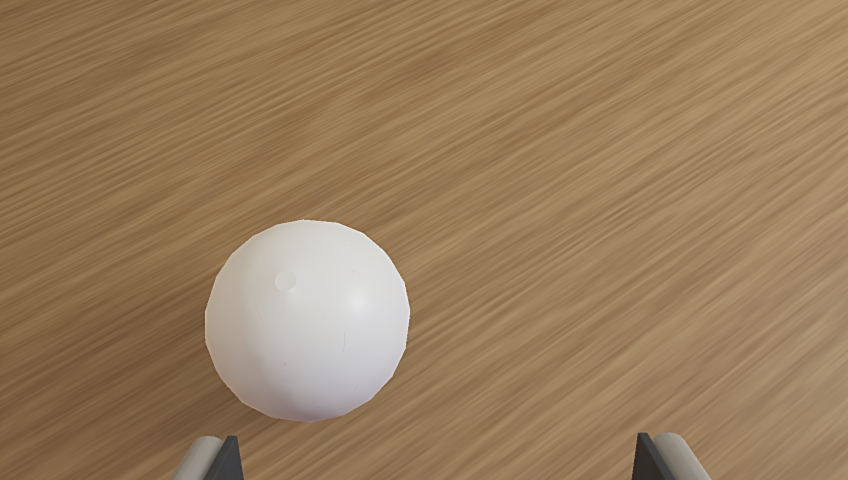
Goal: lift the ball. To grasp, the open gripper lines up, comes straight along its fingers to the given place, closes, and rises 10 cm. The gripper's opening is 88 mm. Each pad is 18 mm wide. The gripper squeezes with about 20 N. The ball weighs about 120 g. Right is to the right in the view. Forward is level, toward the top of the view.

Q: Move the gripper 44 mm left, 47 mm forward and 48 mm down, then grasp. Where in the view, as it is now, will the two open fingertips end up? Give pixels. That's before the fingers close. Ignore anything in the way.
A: (187, 330) and (436, 327)

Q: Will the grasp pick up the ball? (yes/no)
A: yes

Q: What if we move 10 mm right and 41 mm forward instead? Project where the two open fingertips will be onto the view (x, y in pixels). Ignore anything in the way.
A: (304, 298) and (641, 294)

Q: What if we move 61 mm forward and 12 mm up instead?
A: (264, 210) and (605, 205)

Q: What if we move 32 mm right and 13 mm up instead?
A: (375, 464) and (812, 461)

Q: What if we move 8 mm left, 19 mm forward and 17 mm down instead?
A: (245, 395) and (567, 392)
